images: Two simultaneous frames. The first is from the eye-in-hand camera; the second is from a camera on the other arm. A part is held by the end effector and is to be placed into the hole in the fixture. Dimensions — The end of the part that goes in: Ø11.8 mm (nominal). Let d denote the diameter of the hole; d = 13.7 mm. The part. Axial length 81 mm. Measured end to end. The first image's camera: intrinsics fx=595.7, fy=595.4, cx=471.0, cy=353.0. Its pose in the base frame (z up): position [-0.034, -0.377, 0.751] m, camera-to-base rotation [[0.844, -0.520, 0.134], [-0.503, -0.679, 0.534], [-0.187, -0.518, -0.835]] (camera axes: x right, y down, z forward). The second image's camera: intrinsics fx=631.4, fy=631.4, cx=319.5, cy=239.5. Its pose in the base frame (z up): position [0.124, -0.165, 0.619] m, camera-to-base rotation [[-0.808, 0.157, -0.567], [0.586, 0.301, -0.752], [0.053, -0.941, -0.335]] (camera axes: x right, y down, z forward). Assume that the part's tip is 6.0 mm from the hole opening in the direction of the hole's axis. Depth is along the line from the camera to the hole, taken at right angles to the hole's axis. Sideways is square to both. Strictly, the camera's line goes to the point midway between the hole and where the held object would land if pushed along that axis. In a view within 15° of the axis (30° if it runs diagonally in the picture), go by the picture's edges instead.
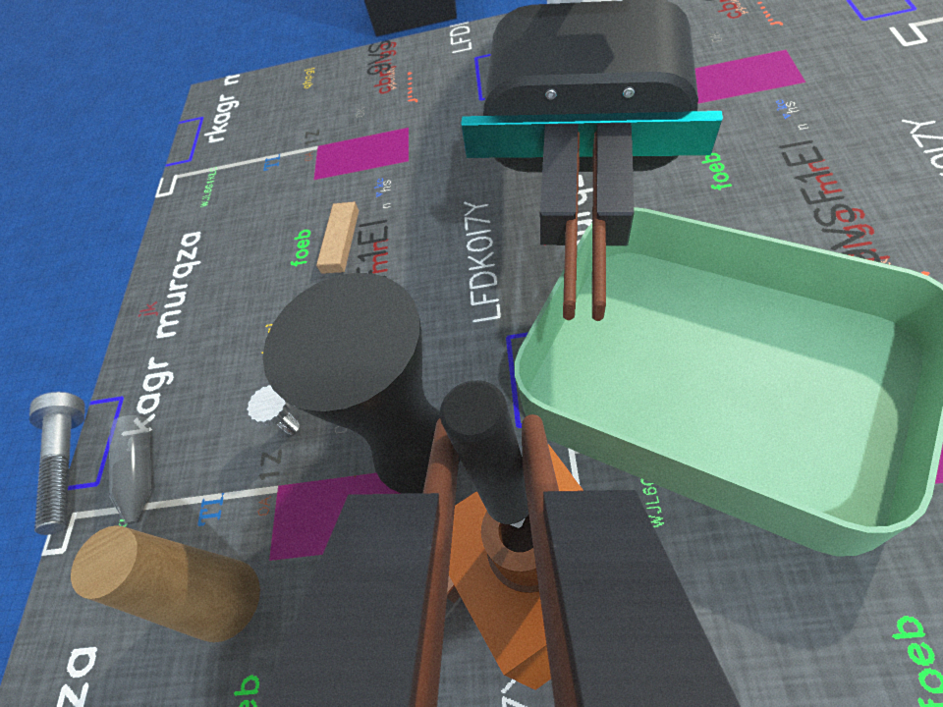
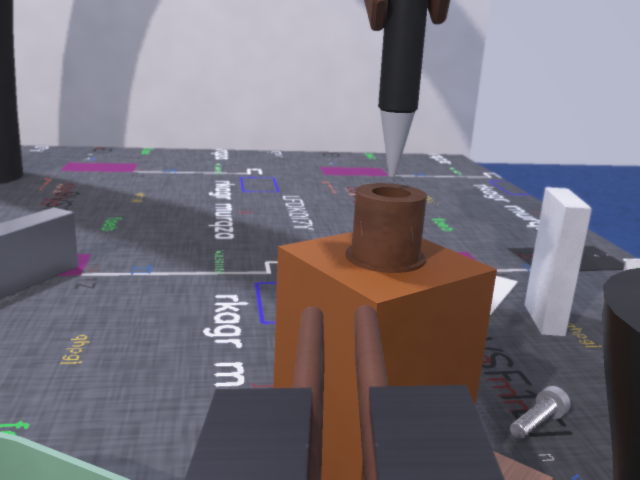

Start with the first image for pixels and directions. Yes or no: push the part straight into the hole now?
Yes. It's lined up and straight, so guide it straight in.
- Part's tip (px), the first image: (518, 523)
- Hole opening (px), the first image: (519, 530)
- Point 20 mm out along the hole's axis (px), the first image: (511, 511)
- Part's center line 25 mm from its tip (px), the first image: (508, 498)
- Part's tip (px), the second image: (392, 175)
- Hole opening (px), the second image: (391, 192)
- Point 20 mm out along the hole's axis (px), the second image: (396, 135)
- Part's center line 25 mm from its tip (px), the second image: (398, 102)
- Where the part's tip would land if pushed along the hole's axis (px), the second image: (390, 192)
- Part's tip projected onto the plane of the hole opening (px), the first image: (520, 529)
